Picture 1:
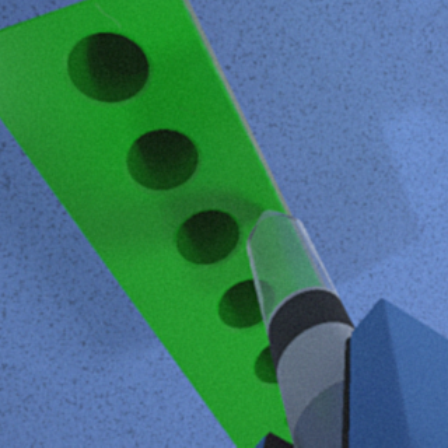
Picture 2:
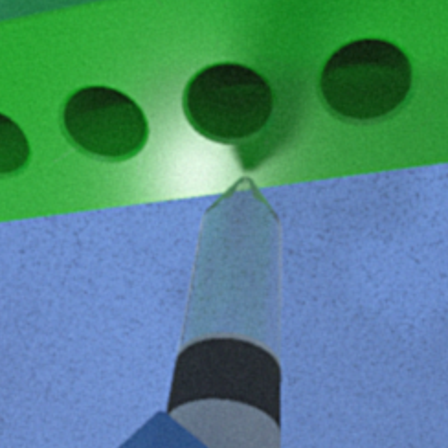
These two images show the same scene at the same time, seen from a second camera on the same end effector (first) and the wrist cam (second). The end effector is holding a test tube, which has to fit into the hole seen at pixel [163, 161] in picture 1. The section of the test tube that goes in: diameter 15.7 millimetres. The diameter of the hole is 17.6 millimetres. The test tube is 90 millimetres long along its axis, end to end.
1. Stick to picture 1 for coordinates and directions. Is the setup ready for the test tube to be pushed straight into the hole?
Not yet. Shift the test tube 24.8 mm left and 21.6 mm towards the camera. Then push it straight in.
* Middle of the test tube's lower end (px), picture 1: (267, 216)
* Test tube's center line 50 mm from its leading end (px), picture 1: (314, 341)
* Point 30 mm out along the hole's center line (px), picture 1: (156, 214)
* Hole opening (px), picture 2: (366, 82)
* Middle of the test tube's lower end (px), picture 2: (245, 183)
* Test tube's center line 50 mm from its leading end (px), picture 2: (224, 401)
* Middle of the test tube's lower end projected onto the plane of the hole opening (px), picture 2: (246, 174)
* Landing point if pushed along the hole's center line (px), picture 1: (266, 211)

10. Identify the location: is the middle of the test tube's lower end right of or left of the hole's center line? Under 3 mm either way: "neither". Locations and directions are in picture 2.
Left

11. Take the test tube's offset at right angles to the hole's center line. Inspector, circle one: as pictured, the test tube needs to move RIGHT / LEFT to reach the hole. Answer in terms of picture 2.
Right
